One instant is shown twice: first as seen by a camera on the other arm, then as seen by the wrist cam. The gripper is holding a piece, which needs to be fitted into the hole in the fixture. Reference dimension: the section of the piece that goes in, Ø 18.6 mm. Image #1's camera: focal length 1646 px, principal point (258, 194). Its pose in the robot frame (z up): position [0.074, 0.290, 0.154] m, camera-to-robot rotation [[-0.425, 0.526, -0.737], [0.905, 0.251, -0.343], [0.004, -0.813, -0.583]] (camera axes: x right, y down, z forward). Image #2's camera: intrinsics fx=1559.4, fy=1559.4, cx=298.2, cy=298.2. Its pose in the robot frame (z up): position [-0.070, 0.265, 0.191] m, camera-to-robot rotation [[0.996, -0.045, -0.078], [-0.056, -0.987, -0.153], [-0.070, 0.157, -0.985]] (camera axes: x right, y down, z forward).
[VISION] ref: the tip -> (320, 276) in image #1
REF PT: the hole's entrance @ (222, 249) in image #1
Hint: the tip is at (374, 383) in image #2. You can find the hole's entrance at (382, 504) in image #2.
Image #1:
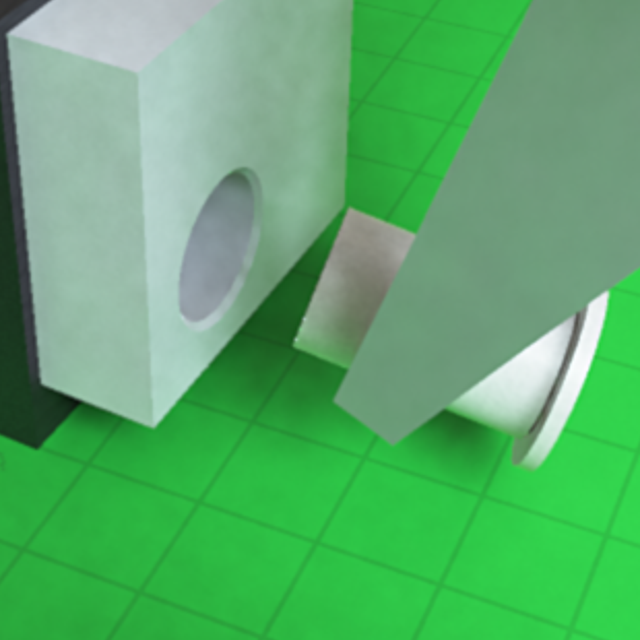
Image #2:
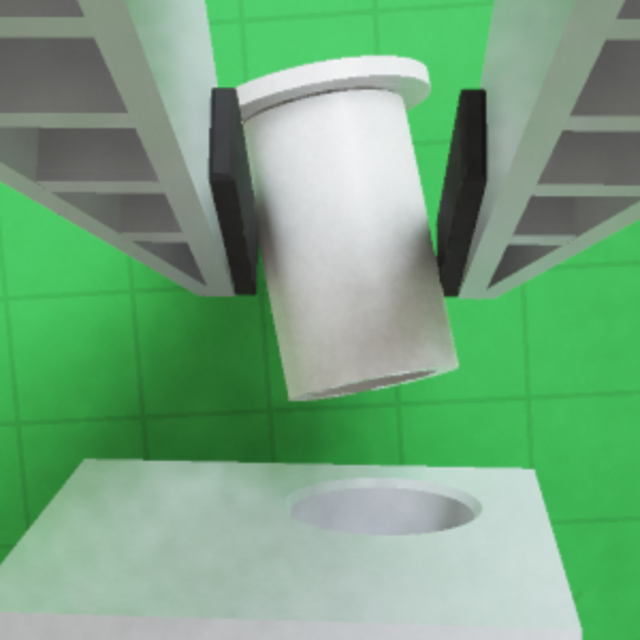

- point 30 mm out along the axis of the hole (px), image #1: (439, 323)
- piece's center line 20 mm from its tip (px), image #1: (470, 337)
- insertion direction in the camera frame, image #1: [-0.88, -0.28, 0.39]
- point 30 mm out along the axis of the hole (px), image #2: (385, 232)
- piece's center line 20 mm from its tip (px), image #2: (337, 205)
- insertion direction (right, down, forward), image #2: [0.00, 0.99, 0.16]
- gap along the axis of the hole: 14 mm
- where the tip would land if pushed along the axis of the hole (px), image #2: (372, 504)
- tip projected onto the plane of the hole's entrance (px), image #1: (226, 244)
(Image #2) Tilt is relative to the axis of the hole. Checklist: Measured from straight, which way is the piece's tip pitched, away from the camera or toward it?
The tip is pitched 16.3° toward the camera.
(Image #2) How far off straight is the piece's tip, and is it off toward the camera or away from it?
16.3°, toward the camera
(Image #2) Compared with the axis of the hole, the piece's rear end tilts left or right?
left
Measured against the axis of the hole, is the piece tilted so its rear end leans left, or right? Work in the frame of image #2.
left
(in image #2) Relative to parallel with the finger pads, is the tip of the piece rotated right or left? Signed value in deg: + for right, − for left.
11.8
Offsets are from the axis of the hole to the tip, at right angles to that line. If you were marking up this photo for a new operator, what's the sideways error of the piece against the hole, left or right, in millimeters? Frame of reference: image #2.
Left, 1 mm
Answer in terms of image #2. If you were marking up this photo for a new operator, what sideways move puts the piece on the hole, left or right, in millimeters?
Right, 1 mm
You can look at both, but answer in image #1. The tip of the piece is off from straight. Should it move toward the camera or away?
away
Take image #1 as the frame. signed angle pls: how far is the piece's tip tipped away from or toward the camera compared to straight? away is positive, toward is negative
-19.9°
